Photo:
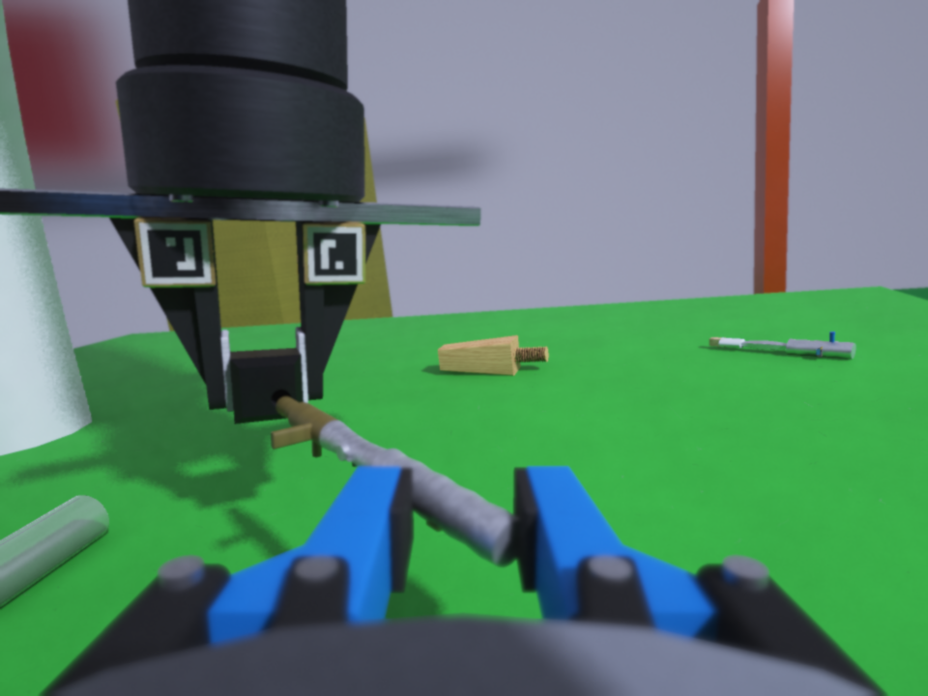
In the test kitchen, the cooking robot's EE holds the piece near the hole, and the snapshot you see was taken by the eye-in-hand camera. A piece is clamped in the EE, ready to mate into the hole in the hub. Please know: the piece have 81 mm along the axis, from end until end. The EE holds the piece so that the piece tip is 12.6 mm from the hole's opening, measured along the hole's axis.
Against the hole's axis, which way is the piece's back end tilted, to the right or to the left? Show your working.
Tip at [284, 405]
50 mm back along its center line: [395, 473]
If it were straight, that would be at [307, 472]
The difference has a component of 91.2 px to the right
At about 5.36 px/mm, that's 91.2 / 5.36 = 17.0 mm
Its back end leans asin(17.0 / 50) = 20° that way, so its tip points to the left
Final answer: right
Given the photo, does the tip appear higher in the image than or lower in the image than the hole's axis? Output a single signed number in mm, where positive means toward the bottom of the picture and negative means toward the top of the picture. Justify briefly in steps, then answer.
Tip at [284, 405], hole at [281, 398]
Gap along the axis ≈ 12.6 mm
Pushed straight in, it lands at [280, 394]
Its miss has a component of 3.9 px toward the top of the picture
Scale that way ≈ 3.43 px/mm
Offset = 3.9 / 3.43 = 1.1 mm
Final answer: -1.1
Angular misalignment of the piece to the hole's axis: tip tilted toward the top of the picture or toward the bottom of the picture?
up
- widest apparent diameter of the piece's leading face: 19 px
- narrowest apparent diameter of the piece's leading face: 16 px
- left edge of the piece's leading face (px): [275, 407]
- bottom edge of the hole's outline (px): [281, 407]
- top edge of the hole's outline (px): [280, 389]
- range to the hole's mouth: 16.4 cm
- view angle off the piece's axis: 30°
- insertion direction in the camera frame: [-0.38, -0.16, 0.91]
